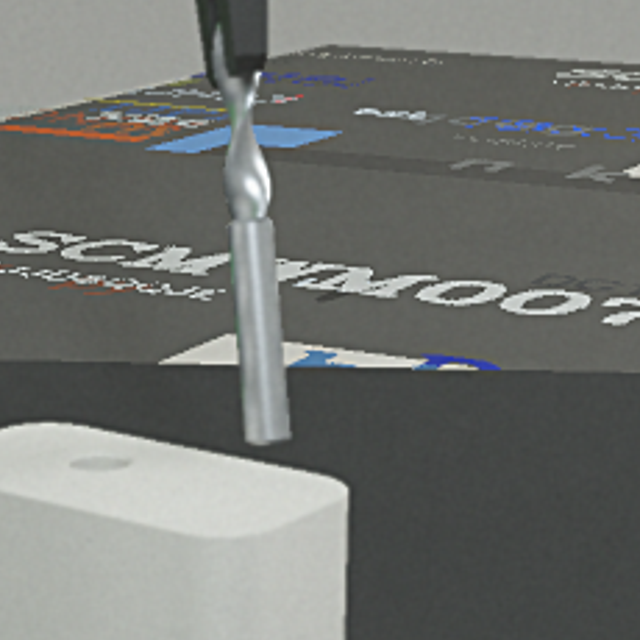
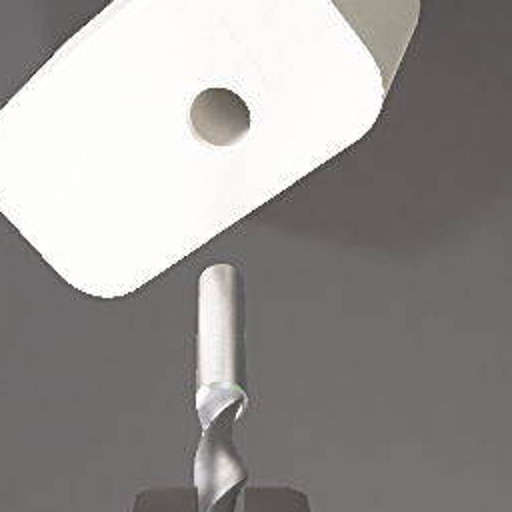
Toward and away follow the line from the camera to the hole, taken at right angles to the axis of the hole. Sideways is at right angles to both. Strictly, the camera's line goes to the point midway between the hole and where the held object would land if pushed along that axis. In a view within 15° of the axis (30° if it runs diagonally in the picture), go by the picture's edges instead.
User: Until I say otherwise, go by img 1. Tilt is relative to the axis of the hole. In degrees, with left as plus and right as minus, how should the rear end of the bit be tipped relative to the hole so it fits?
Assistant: -5°

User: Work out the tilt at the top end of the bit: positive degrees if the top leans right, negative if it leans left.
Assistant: -5°

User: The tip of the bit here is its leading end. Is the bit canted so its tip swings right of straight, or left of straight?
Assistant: Right

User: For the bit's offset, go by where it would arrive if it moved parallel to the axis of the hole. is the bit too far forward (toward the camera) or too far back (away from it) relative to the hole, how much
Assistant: too far back, 5 mm

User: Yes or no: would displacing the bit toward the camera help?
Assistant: Yes

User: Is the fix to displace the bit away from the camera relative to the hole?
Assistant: No

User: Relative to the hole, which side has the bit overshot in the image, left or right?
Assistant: Right

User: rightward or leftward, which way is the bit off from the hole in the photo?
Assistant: rightward

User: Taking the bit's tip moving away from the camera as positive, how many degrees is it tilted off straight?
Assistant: -15°
